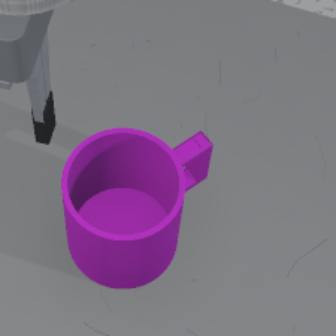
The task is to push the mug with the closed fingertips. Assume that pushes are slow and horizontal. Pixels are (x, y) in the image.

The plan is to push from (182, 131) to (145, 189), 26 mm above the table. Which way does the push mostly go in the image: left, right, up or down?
down

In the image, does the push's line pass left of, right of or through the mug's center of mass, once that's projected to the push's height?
Through it

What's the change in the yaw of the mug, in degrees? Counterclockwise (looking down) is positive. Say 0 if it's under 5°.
0
